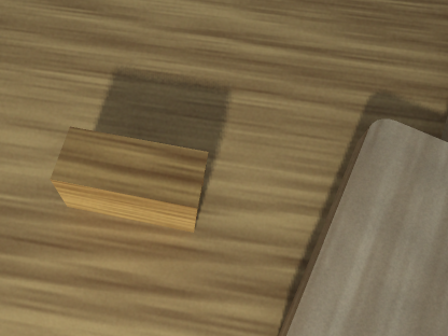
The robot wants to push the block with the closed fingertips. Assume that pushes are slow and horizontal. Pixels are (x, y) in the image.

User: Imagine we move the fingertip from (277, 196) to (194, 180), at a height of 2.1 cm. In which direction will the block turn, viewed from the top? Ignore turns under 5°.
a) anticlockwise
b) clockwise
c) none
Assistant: c
